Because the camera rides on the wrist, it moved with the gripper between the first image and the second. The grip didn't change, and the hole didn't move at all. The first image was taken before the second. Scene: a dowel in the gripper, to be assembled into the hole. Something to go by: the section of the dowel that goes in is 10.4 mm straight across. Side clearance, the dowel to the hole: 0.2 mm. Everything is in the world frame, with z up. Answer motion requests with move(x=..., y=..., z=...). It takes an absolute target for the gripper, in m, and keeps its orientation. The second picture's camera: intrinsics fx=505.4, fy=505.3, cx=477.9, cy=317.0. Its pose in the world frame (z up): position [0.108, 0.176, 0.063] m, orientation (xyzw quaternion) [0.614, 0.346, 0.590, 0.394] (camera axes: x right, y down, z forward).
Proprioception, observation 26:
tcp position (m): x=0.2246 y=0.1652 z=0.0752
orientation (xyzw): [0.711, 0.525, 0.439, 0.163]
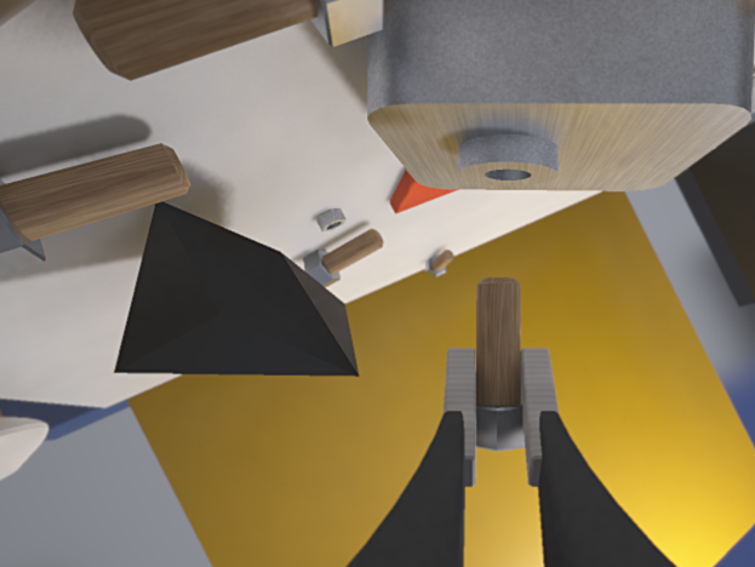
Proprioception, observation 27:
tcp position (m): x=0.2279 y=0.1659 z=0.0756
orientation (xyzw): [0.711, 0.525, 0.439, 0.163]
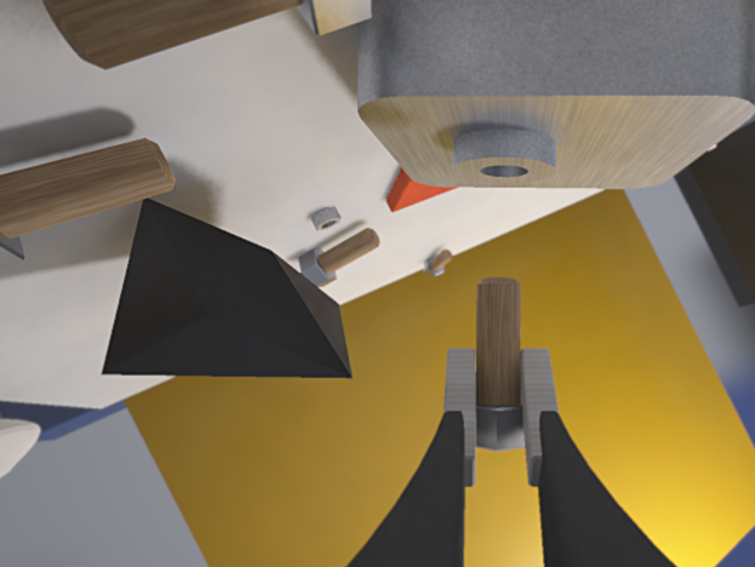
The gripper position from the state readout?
x=0.2279 y=0.1659 z=0.0756
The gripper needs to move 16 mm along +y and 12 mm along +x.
move(x=0.2399, y=0.1819, z=0.0756)
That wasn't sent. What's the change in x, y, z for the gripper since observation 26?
x=0.0033 y=0.0007 z=0.0004
